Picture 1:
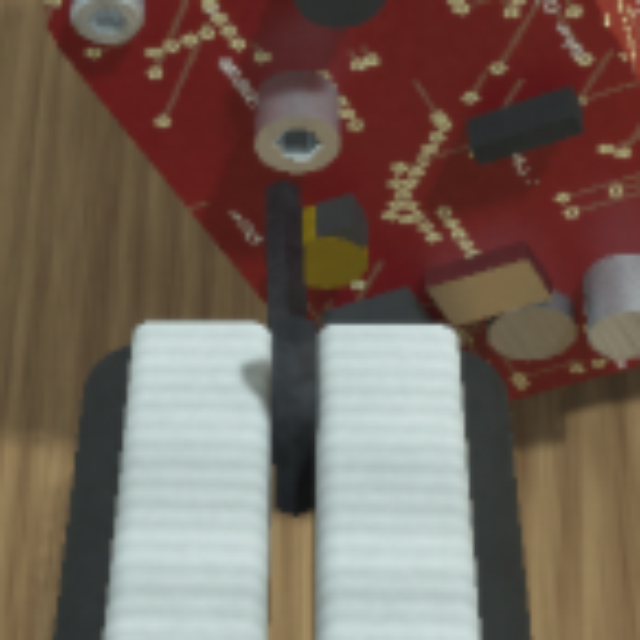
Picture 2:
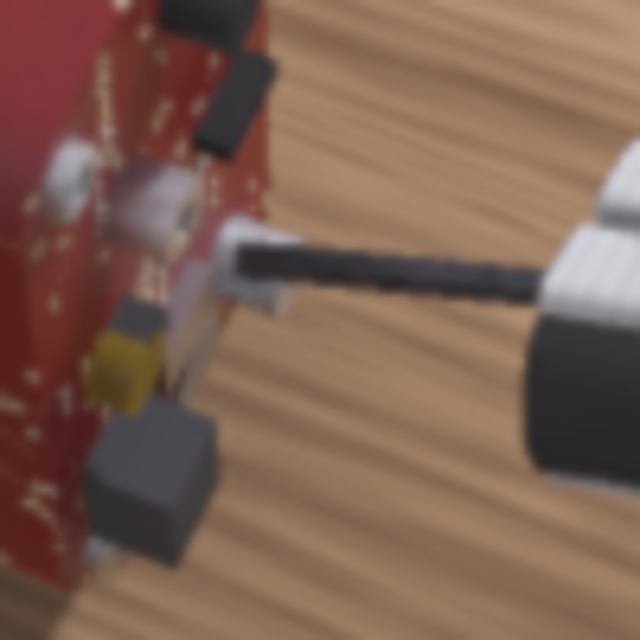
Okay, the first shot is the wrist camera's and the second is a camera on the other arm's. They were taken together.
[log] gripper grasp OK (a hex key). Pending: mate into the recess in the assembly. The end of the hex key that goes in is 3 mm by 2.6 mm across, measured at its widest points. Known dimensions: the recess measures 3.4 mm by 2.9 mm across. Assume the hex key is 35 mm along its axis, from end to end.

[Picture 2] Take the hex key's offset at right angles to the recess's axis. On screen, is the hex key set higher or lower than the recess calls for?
lower
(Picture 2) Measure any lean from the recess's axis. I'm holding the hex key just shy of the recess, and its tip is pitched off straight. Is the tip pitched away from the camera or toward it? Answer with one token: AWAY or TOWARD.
AWAY
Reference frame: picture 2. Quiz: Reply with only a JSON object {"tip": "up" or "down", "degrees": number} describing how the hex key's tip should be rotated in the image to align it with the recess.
{"tip": "up", "degrees": 14}
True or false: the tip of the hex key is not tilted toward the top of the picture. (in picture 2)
True
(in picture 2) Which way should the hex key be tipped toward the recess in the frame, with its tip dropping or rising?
rising
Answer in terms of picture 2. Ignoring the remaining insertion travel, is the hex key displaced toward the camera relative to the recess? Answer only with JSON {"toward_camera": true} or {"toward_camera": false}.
{"toward_camera": true}
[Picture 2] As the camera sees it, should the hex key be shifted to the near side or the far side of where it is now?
the far side
